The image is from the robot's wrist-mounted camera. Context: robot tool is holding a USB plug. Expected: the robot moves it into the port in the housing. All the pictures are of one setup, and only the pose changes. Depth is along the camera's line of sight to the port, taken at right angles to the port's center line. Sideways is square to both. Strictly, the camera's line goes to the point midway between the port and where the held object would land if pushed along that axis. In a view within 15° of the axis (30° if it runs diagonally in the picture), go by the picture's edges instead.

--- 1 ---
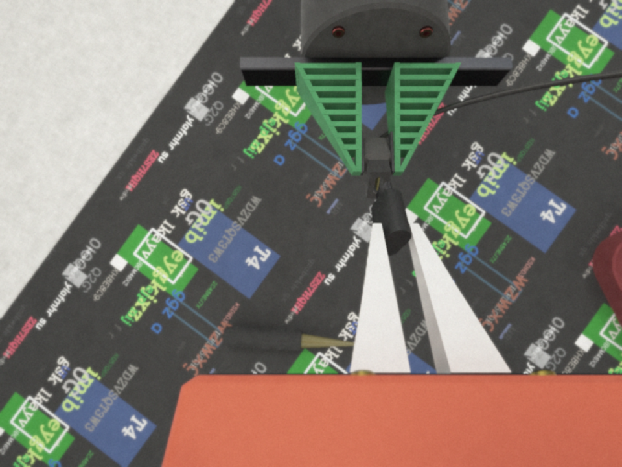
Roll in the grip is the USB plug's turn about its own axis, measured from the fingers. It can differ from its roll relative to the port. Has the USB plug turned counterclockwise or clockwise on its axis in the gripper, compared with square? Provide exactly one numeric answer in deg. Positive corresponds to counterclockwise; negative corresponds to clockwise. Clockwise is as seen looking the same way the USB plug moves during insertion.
-24
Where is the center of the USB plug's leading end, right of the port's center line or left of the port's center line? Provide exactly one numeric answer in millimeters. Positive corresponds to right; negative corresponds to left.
2
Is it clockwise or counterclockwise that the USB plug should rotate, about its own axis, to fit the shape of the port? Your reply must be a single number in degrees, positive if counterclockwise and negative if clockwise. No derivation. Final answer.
24
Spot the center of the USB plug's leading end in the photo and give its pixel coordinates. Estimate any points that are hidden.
[383, 188]

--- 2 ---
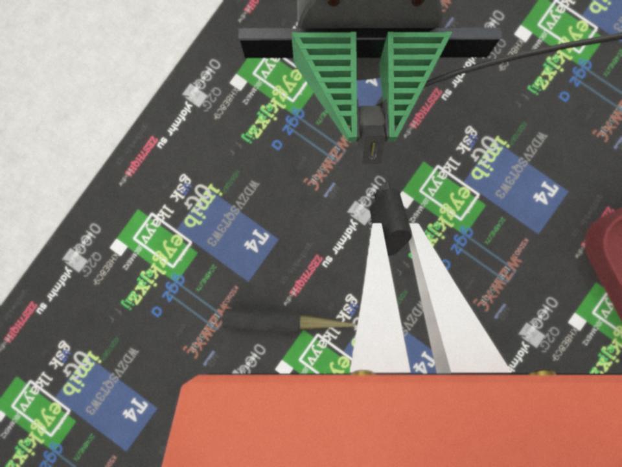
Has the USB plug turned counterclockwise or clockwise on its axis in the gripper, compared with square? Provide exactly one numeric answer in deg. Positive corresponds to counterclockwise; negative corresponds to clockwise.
-25
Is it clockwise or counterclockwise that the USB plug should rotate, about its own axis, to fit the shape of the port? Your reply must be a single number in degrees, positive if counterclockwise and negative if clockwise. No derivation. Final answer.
25
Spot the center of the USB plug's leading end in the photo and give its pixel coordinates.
[381, 189]

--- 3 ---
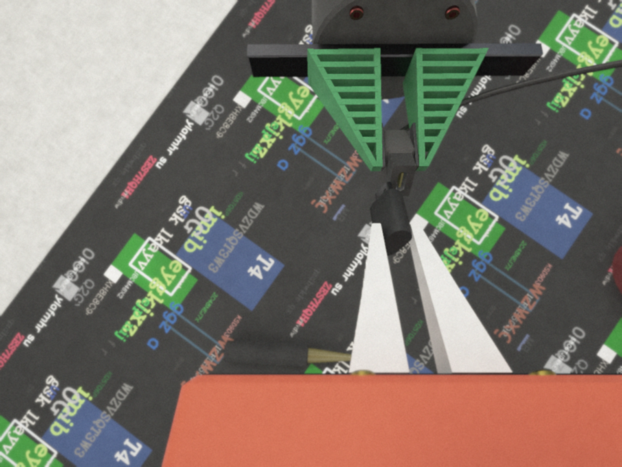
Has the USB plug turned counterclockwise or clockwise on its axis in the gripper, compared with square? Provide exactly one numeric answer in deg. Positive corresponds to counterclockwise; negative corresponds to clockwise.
-30
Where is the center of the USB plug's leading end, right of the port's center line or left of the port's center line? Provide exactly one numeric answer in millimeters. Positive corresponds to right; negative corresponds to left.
-7
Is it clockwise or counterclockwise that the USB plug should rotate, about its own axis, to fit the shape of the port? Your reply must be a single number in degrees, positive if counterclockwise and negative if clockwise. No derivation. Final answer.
30
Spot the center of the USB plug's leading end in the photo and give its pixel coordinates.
[383, 188]

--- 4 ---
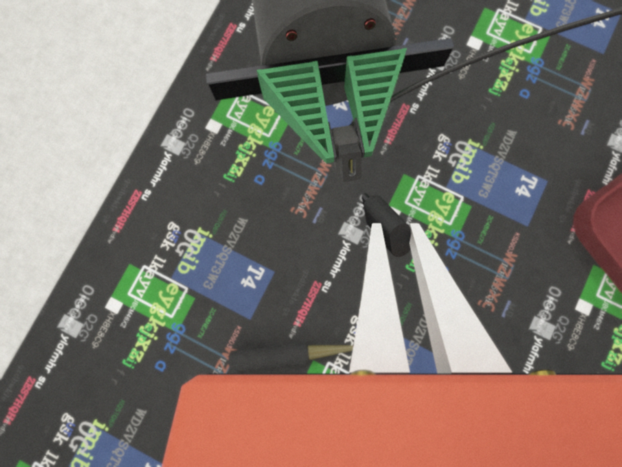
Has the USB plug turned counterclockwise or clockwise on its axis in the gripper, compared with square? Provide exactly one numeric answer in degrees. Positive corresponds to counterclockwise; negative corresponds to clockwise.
14
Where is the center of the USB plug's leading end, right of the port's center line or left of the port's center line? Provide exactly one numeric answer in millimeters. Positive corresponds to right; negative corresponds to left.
0
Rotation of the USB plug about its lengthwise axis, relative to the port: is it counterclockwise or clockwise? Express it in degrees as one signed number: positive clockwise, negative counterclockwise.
-7
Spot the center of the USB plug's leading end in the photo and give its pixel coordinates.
[365, 201]

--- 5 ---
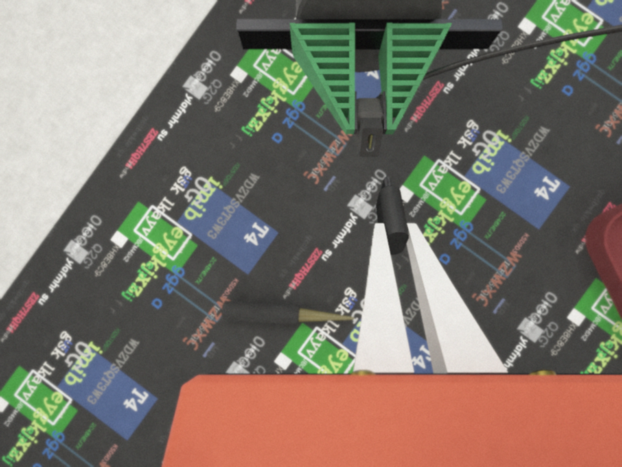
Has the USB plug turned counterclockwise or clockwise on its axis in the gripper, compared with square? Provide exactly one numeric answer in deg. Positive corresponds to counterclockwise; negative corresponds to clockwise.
-1
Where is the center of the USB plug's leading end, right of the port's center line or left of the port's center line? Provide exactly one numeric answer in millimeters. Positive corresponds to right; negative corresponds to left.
2
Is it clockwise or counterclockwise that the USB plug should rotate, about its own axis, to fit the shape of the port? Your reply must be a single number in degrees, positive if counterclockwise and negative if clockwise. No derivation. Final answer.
1
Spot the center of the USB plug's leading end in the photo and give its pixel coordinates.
[385, 183]
